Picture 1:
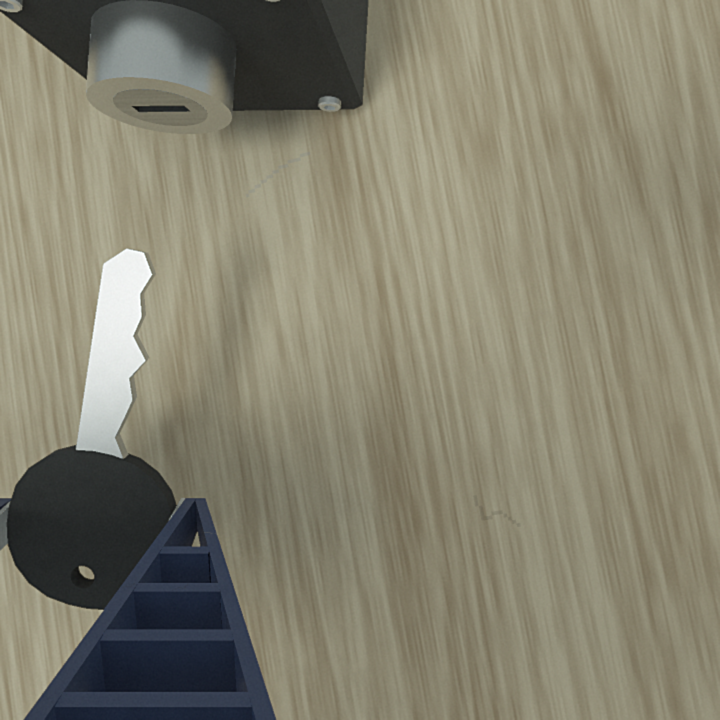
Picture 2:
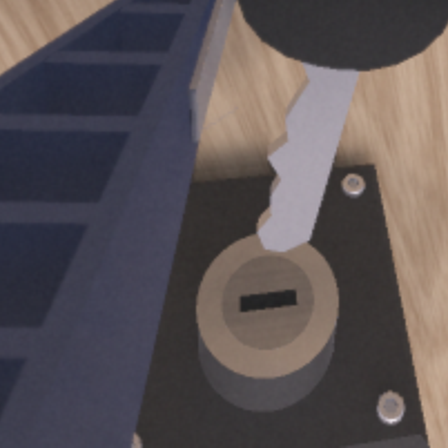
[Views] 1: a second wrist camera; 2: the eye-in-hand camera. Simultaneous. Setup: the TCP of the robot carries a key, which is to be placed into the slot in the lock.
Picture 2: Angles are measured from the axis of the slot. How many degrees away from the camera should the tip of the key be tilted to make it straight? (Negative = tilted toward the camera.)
12°
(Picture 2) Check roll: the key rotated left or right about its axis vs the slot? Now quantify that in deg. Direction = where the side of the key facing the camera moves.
left, 10°
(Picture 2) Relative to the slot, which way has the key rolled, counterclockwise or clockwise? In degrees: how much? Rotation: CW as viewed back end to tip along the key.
clockwise, 10°
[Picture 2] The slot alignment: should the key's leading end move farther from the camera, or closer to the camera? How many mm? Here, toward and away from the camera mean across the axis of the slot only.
farther, 4.1 mm
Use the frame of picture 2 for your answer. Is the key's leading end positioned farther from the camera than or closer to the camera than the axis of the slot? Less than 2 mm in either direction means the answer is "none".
closer
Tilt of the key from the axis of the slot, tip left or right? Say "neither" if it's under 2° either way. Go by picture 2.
left
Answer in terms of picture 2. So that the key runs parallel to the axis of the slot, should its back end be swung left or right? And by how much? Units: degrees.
left, 10°
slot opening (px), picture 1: (161, 108)
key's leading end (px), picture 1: (137, 251)
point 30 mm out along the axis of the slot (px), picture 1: (148, 291)
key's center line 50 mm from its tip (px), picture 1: (91, 544)
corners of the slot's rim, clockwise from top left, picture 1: (131, 105), (184, 104), (190, 111), (138, 112)
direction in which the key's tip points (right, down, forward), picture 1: [0.21, -0.96, -0.17]
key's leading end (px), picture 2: (274, 244)
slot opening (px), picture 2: (268, 300)
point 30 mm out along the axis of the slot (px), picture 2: (272, 194)
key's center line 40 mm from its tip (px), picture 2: (338, 16)
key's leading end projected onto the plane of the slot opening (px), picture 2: (271, 327)
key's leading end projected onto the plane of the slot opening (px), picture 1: (148, 98)
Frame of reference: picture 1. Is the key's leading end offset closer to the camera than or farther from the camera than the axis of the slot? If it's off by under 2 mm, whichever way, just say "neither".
closer
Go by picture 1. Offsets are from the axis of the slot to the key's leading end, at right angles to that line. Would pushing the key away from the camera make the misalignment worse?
No
